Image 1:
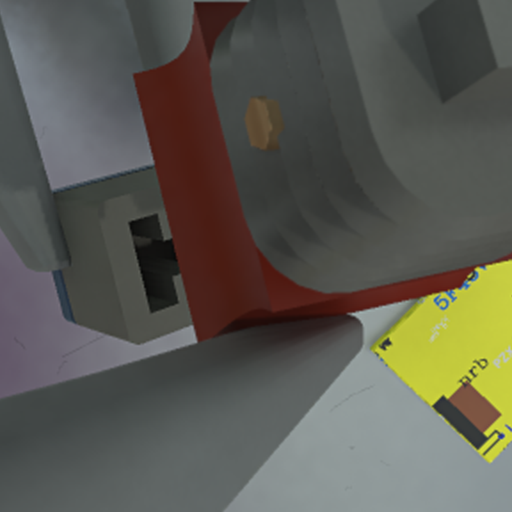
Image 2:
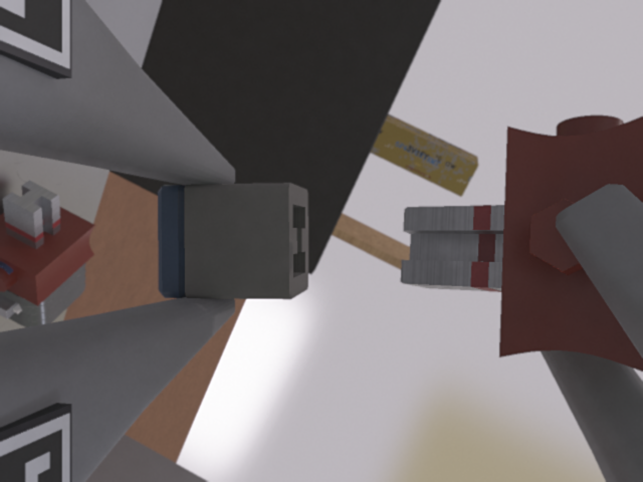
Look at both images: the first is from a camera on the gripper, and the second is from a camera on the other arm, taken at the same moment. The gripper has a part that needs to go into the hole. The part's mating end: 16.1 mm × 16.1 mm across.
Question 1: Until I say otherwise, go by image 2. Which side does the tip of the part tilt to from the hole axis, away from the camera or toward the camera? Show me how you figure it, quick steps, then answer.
If it were straight, the part would be seen about 91° from end-on
It's seen about 71° from end-on
Its back end leans 91 - 71 = 20° toward the camera, so its tip points away from the camera
Answer: away
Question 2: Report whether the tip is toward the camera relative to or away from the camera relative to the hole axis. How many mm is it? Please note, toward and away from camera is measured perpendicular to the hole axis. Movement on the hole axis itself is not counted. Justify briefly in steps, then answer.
Image 2: tip at [414, 249], hole at [299, 240]
Image 1: tip at [243, 231], hole at [183, 253]
Let g be the gap along the axis, d the offset away from image 2's camera, and s the offset downward in image 2
s ≈ 2.1 mm
In image 2 it looks 25.3 mm out along the axis: 0.98 g + 0.18 d = 25.3
In image 1 it looks -5.0 mm across the axis (down is positive): 0.9 d + 0.43 s = -5.0
Solving: g = 27.0 mm, d = -6.6 mm
Answer: toward, 6.6 mm
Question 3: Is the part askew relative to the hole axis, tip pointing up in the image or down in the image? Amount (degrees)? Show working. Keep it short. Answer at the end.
Tip at [414, 249]
20 mm back along its center line: [507, 250]
If it were straight, that would be at [508, 249]
The difference has a component of 1.2 px down in the image
At about 4.75 px/mm, that's 1.2 / 4.75 = 0.3 mm
Its back end leans asin(0.3 / 20) = 1° that way, so its tip points up in the image
Answer: up, 1 degree
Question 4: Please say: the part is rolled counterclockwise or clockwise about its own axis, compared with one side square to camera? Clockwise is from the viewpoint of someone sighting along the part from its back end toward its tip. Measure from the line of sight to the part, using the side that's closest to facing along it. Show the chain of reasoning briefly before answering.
Across its tip, its midline runs from [412, 284] to [416, 215]
Square to the camera, that would run from [413, 284] to [414, 214]
So it's rolled about 6° clockwise
Answer: clockwise
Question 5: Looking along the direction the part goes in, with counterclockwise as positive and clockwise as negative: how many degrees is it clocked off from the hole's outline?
-8°
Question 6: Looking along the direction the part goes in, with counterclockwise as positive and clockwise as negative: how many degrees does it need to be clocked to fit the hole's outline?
8°
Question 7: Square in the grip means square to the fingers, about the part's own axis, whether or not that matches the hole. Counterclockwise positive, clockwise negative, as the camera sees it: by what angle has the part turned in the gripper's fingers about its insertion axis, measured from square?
8°
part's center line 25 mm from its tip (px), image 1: [316, 183]
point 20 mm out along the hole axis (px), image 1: [241, 264]
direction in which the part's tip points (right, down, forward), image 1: [-0.60, 0.30, 0.74]
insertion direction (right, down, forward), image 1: [-0.70, -0.04, 0.71]
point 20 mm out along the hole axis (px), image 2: [384, 240]
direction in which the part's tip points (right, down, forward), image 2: [-0.88, -0.01, 0.47]
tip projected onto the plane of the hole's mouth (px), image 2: [294, 249]
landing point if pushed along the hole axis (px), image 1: [165, 220]
